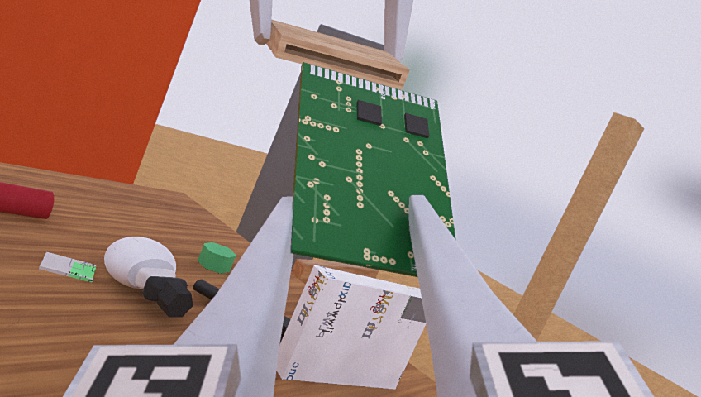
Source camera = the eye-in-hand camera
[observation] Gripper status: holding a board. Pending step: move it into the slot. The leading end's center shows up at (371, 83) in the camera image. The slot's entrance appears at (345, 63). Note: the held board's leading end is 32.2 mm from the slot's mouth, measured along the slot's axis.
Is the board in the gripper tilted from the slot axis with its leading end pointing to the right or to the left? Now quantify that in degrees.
right, 15 degrees
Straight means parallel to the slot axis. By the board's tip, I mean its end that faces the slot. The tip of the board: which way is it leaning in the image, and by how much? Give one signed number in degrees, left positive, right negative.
-15°
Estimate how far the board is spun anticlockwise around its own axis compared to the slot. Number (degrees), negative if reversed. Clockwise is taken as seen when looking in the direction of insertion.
+2
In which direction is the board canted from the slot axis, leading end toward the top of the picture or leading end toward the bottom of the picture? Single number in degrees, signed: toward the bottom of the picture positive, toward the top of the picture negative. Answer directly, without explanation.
-23
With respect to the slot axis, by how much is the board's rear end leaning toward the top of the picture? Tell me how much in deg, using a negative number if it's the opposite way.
-23
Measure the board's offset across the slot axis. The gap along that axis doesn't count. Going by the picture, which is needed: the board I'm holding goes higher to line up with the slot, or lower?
lower
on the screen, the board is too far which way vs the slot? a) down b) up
b
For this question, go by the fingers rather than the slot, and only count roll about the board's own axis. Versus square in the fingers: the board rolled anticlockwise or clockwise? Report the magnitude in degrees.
clockwise, 22 degrees
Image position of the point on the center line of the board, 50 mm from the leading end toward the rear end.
(377, 232)
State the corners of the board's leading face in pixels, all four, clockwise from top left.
(303, 61), (436, 99), (434, 103), (301, 65)
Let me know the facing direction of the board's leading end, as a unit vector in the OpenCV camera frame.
[0.00, -0.81, 0.59]
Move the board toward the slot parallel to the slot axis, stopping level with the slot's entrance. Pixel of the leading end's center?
(339, 51)
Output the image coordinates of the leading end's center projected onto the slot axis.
(378, 97)
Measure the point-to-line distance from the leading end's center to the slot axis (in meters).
0.0048 m
